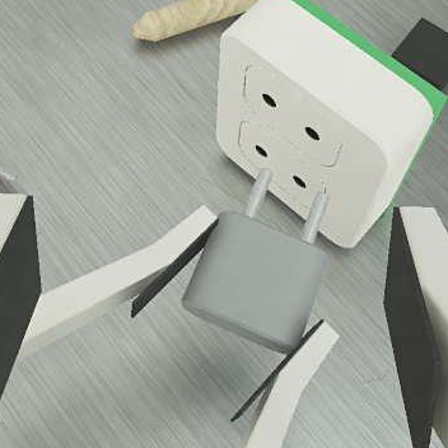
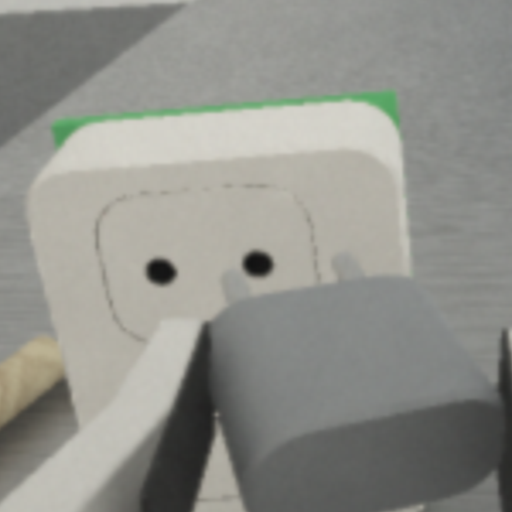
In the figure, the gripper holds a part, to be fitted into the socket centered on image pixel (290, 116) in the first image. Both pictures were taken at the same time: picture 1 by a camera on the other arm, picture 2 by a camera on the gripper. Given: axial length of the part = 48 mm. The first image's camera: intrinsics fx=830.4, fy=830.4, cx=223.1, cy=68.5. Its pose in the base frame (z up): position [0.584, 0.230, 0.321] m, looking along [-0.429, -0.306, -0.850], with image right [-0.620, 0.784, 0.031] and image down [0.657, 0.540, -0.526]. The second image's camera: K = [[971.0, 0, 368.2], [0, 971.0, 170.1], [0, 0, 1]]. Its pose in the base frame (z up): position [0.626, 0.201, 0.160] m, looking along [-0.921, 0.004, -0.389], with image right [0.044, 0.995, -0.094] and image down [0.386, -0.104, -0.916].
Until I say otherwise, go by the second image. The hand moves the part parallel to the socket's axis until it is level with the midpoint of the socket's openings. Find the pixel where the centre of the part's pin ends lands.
(298,212)
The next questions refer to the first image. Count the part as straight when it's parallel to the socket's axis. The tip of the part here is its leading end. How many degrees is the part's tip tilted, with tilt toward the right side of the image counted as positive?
-20°
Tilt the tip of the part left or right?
Right
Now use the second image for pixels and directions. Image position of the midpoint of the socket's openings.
(209,268)
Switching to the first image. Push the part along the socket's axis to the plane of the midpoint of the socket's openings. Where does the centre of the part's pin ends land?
(338,136)
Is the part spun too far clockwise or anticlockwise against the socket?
clockwise
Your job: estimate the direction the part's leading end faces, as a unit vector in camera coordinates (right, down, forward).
[0.38, -0.82, 0.42]
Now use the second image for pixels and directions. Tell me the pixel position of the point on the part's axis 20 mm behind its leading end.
(321,337)
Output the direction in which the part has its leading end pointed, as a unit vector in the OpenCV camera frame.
[-0.32, -0.42, 0.85]
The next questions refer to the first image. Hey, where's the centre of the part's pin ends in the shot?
(295,182)
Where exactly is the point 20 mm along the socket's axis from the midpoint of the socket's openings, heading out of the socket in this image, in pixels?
(252,156)
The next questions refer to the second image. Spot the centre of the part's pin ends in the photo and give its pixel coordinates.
(287,269)
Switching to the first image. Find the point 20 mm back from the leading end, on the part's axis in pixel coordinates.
(272,240)
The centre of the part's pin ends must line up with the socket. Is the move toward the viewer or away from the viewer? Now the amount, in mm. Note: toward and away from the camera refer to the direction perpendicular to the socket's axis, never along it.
14 mm away
